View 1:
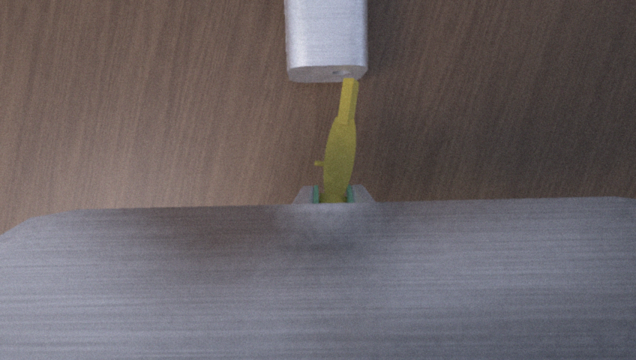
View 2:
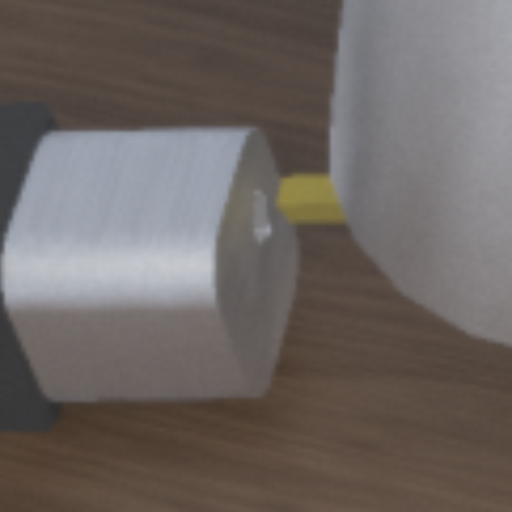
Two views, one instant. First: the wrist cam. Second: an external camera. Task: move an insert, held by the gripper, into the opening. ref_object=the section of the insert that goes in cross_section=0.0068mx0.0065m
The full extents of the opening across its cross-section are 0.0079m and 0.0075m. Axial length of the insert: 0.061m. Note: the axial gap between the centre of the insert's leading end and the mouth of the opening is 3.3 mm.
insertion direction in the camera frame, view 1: [-0.03, -0.99, -0.12]
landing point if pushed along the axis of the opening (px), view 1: (350, 72)
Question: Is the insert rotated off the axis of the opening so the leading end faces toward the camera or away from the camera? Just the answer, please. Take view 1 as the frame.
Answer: away
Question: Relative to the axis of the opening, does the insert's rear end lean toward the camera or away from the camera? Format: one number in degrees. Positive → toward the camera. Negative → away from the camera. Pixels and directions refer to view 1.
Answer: 15
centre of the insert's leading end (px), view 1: (350, 81)
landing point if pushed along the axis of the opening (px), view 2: (266, 198)
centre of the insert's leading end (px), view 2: (289, 198)
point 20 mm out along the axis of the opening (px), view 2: (402, 214)
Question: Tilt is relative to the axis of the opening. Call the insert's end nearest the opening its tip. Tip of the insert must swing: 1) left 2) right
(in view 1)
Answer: 1
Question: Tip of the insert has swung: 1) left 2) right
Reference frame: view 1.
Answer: 2
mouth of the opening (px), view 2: (261, 217)
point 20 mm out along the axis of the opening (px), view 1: (342, 123)
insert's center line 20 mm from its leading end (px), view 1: (343, 129)
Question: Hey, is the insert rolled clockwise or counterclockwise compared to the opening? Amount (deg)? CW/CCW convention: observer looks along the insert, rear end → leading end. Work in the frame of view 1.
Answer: Can't tell exactly from this view: somewhere between 8° clockwise and 20° counterclockwise. A closer look or another angle would help.
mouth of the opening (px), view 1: (341, 72)
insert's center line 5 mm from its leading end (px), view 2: (320, 196)
